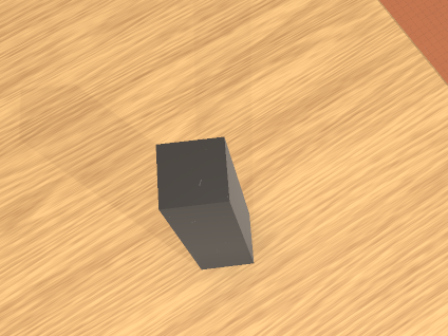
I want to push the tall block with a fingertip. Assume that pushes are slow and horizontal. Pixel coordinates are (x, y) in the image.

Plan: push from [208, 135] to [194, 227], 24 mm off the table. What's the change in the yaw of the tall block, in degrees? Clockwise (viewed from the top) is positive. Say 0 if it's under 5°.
-35

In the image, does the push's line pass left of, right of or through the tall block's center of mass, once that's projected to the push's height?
Left of it

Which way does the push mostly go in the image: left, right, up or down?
down
